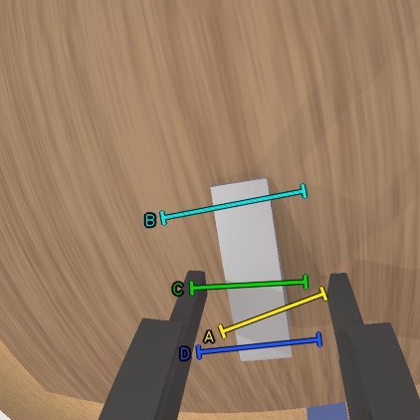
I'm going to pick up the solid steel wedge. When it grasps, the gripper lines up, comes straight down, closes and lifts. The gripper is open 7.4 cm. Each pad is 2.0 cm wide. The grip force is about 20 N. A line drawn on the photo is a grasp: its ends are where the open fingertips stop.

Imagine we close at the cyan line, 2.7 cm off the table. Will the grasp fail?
Yes
